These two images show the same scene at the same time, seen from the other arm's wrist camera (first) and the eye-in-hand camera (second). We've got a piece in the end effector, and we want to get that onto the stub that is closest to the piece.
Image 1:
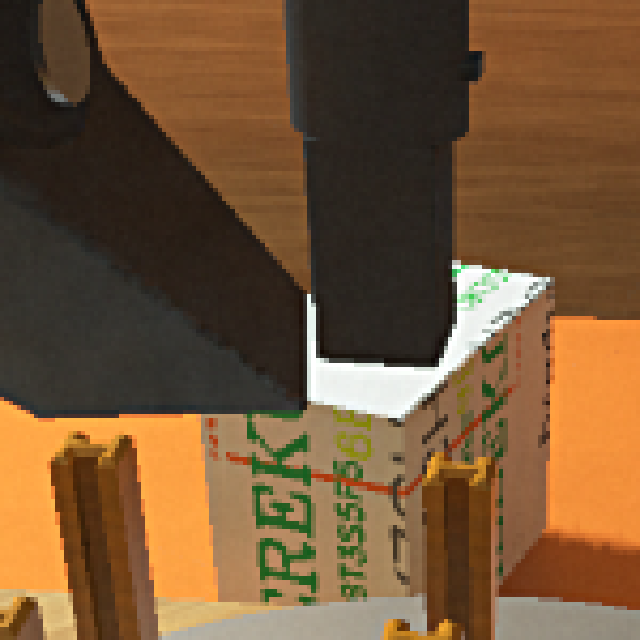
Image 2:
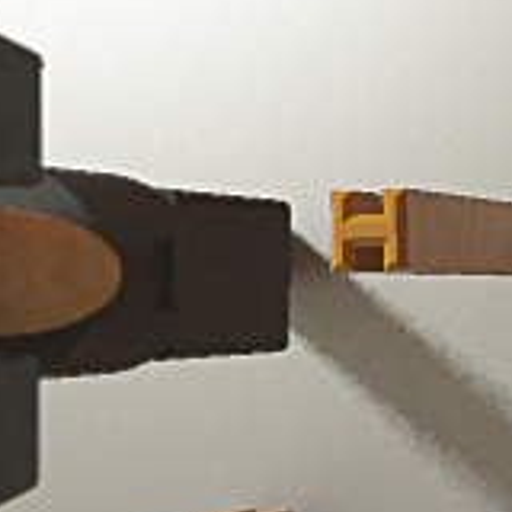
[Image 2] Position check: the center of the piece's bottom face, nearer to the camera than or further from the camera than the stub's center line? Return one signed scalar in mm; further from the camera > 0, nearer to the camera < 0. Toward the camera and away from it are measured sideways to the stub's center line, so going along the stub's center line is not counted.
6.4
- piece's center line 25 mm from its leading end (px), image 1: [378, 69]
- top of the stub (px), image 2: [365, 230]
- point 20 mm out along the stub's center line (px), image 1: [459, 275]
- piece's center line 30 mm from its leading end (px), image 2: [25, 272]
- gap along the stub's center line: 14.3 mm
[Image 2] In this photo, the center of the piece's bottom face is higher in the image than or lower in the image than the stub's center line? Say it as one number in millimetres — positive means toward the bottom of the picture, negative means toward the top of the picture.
4.2
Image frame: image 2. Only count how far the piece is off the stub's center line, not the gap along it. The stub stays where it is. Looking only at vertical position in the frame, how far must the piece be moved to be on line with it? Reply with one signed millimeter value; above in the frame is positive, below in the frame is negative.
+4.2 mm
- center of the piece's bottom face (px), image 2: [222, 275]
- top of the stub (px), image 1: [460, 466]
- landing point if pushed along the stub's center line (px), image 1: [391, 478]
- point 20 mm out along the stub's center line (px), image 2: [269, 223]
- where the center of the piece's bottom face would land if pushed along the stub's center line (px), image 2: [294, 276]
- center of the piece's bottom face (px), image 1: [387, 342]
